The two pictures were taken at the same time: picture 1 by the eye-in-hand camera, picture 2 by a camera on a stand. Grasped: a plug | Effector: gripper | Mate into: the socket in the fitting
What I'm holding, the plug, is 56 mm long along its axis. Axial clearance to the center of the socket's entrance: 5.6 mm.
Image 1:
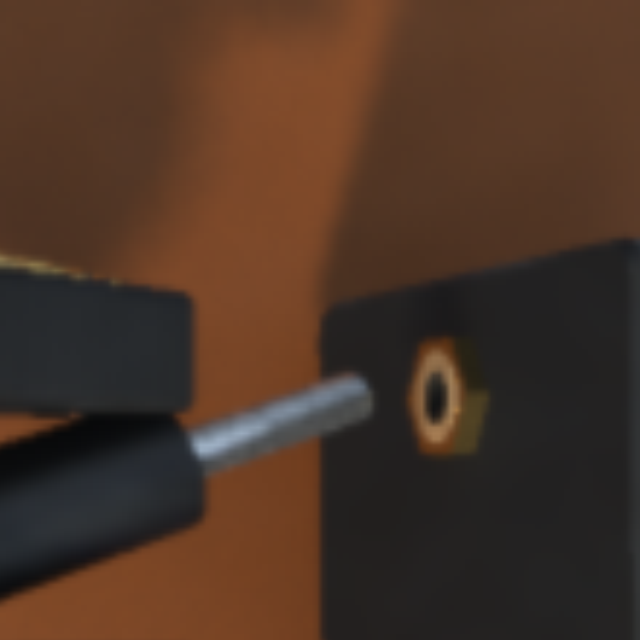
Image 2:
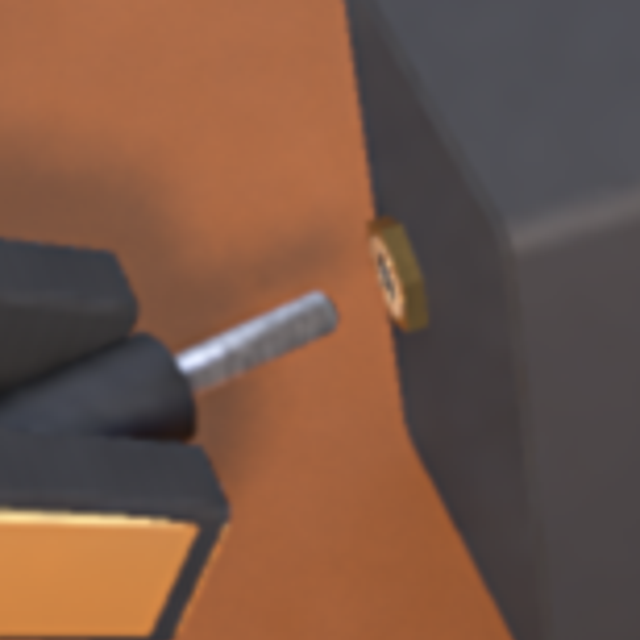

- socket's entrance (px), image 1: (436, 397)
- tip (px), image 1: (361, 393)
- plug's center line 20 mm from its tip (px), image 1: (142, 471)
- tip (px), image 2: (328, 310)
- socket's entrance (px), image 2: (386, 276)
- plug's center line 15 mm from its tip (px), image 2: (190, 374)
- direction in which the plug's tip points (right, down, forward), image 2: [0.71, -0.39, 0.59]
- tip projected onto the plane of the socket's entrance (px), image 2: (388, 291)
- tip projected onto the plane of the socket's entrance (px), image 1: (425, 395)
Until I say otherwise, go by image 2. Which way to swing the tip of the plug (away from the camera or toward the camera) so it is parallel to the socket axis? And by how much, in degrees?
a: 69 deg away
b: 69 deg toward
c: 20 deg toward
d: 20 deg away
c
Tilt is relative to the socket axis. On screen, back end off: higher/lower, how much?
Lower, 7°
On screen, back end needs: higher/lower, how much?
Higher, 7°
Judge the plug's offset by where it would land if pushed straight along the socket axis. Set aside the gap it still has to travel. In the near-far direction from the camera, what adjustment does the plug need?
Move it nearer the camera.
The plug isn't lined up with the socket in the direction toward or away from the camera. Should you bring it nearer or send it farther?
Nearer
